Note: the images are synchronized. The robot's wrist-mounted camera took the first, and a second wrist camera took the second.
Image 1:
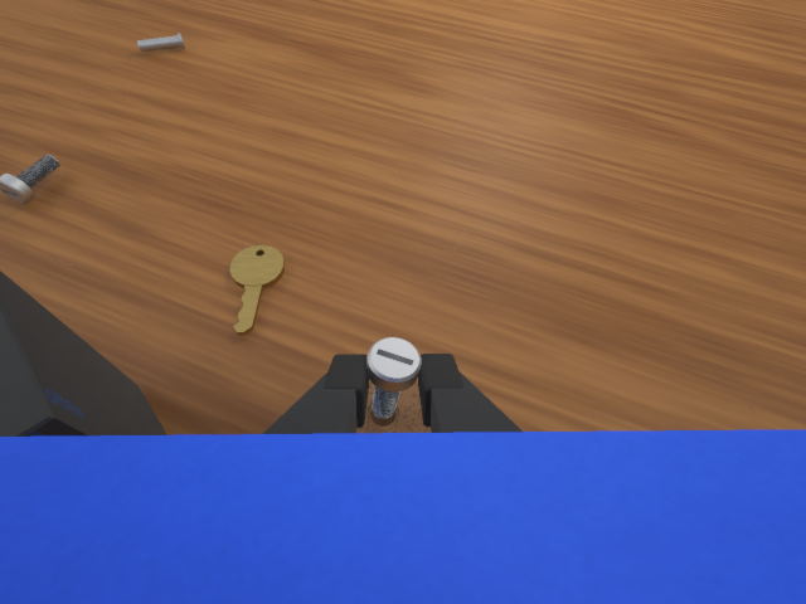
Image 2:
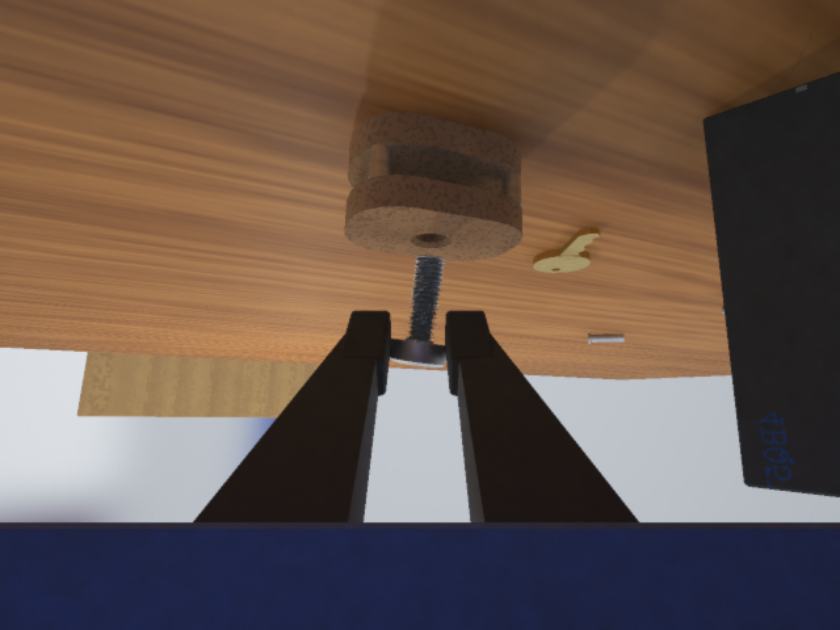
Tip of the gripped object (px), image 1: [383, 408]
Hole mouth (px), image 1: [383, 412]
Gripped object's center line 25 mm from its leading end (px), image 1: [393, 364]
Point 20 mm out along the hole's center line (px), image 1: [383, 389]
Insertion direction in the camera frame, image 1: [-0.04, 0.57, 0.82]
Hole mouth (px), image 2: [430, 241]
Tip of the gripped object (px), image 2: [430, 257]
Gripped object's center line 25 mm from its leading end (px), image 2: [418, 350]
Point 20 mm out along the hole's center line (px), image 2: [429, 314]
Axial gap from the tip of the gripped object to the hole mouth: 4.7 mm
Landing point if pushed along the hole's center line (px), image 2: [431, 241]
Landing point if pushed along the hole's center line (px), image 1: [383, 413]
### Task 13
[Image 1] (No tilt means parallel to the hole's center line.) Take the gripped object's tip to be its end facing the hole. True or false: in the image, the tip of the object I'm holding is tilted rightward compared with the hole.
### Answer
False
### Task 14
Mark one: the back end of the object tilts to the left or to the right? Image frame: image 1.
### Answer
right
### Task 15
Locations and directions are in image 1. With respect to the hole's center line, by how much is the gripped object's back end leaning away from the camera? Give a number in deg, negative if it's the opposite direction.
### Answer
9
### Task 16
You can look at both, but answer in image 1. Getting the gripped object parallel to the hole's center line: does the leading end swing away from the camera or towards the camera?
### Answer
Away
